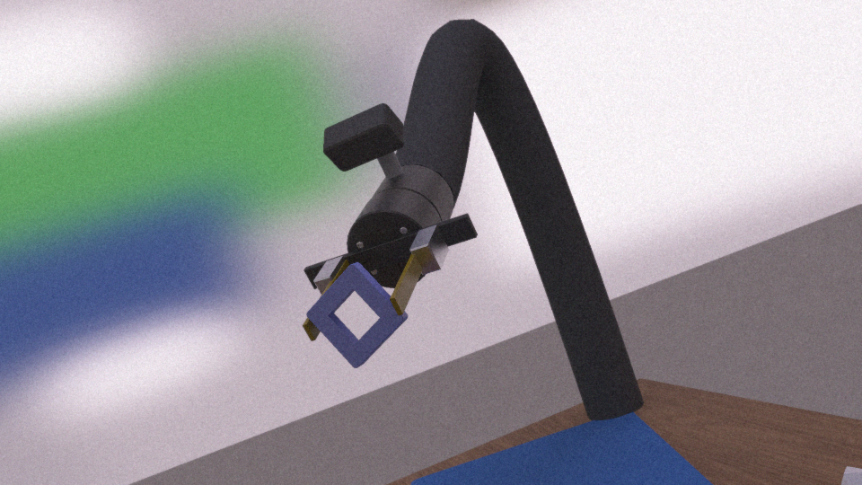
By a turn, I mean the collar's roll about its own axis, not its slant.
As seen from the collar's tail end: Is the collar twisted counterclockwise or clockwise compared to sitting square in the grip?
clockwise

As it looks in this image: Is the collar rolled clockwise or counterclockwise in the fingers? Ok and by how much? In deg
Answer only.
27 degrees counterclockwise

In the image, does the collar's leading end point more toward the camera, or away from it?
toward

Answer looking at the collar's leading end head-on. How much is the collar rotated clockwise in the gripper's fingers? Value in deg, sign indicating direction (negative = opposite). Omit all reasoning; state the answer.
-27
